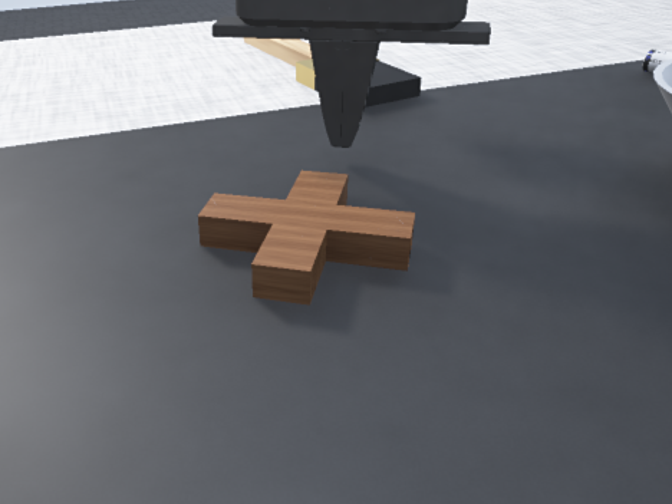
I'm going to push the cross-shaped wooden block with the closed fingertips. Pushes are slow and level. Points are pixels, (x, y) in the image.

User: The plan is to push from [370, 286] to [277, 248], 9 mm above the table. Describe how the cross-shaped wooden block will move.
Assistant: It slides, and turns clockwise by about 30° (seen from above).
